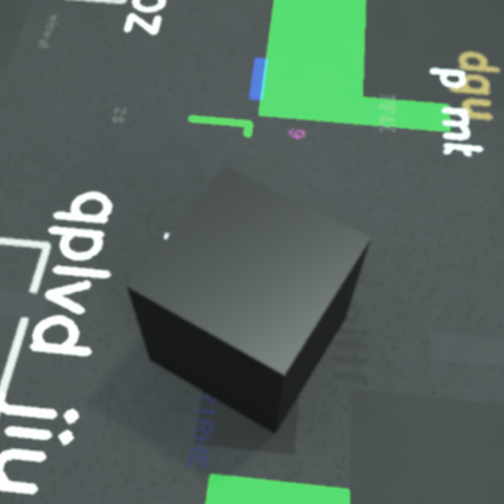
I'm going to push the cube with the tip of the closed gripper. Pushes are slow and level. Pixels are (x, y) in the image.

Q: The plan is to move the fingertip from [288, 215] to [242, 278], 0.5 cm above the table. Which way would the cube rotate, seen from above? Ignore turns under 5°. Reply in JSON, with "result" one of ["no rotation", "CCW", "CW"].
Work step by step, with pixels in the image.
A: In the image, it goes mostly down.
The center of mass is at [250, 304]. Projected to the push's height, it's at [249, 332].
The push's line passes left of the center of mass.
Pushing down, left of the center of mass, turns it counterclockwise.
Answer: {"result": "CCW"}
